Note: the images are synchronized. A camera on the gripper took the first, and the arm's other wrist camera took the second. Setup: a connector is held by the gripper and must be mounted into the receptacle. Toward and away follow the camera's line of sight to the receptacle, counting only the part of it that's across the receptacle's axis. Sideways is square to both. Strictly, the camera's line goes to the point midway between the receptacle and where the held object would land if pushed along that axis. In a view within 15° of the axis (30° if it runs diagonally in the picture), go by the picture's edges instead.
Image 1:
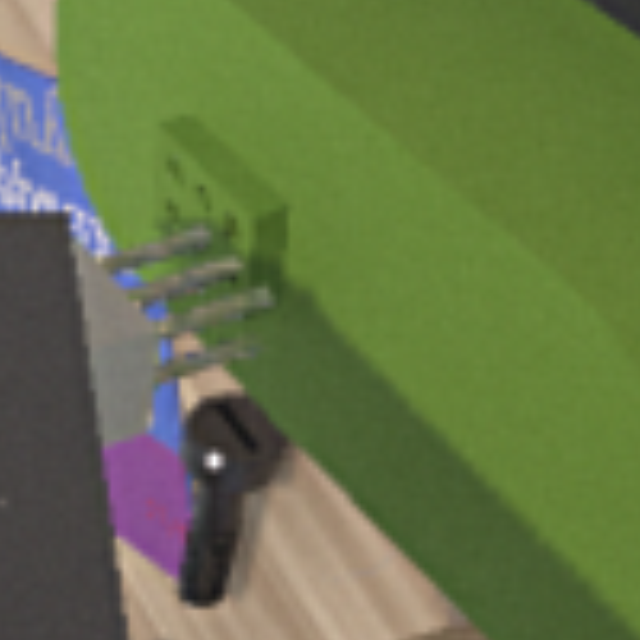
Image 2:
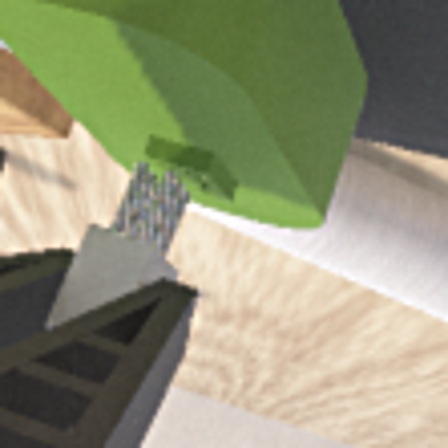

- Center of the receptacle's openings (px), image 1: [200, 221]
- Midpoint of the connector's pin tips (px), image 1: [231, 288]
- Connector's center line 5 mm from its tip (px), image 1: [162, 310]
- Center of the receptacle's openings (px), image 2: [188, 180]
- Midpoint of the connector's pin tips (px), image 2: [165, 178]
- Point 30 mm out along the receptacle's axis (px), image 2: [102, 418]
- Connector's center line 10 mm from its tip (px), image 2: [132, 257]
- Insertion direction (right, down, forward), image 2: [0.32, -0.87, 0.37]
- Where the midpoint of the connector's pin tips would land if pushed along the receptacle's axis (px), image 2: [171, 161]
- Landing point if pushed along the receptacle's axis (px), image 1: [259, 278]
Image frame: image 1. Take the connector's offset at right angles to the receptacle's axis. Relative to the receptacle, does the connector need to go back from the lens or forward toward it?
Back from the lens, 5.3 mm.
